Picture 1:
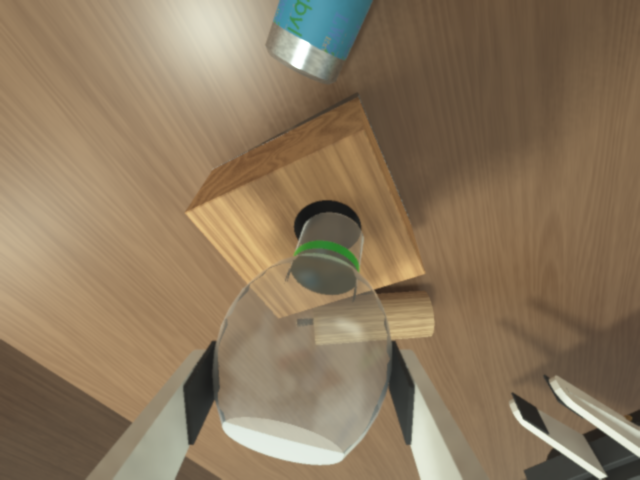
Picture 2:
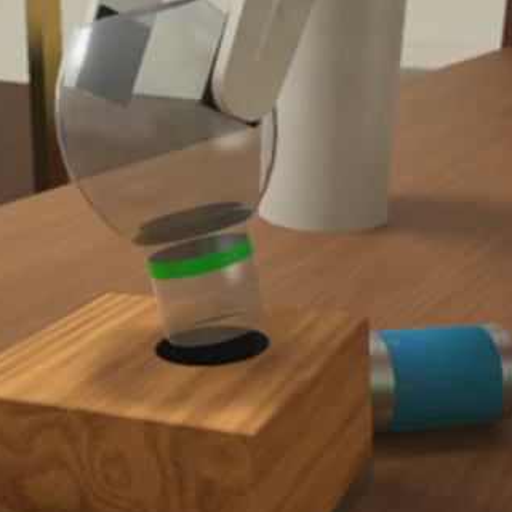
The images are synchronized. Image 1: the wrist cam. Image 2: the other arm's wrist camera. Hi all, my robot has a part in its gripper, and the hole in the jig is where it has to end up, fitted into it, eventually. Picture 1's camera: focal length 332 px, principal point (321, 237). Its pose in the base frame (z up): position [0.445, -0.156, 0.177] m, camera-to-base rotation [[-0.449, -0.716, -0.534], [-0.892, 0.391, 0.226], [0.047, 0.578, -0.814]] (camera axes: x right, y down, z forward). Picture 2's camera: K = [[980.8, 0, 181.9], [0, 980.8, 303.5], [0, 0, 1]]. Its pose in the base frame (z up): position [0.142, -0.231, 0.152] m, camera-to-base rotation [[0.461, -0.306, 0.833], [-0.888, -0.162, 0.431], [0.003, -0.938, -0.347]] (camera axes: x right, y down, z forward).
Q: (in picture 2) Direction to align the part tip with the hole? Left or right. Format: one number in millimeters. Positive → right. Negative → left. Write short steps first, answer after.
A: Tip at (217, 328), hole at (211, 345)
Gap along the axis ≈ 5.3 mm
Pushed straight in, it lands at (218, 347)
Its miss has a component of 6.5 px right
Scale that way ≈ 3.69 px/mm
Offset = 6.5 / 3.69 = 1.8 mm
Answer: -1.8
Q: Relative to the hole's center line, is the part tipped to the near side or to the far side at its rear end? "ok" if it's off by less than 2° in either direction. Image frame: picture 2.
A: Far side
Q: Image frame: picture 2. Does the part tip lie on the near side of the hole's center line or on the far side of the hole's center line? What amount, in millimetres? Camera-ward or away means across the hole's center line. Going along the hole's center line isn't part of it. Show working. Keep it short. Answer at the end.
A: Picture 2: tip at (217, 328), hole at (211, 345)
Picture 1: tip at (333, 235), hole at (327, 228)
Let g be the gap along the axis, d the offset away from picture 2's camera, and s the offset to the right in picture 2
s ≈ 1.8 mm
In picture 2 it looks 4.2 mm out along the axis: 0.94 g + 0.35 d = 4.2
In picture 1 it looks 2.7 mm across the axis (right is positive): -0.82 d + 0.57 s = 2.7
Solving: g = 5.2 mm, d = -2.0 mm
Answer: 2.0 mm to the near side
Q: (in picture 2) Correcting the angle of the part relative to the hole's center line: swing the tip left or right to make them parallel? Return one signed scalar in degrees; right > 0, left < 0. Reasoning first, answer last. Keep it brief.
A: Tip at (217, 328)
50 mm back along its center line: (172, 146)
If it were straight, that would be at (203, 142)
The difference has a component of 31.0 px left
At about 3.92 px/mm, that's 31.0 / 3.92 = 7.9 mm
Its rear end leans asin(7.9 / 50) = 9° that way, so its tip points right
Answer: -9
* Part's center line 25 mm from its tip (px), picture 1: (322, 277)
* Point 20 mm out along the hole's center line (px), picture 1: (326, 257)
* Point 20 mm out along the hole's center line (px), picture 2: (206, 274)
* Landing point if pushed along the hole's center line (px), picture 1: (333, 228)
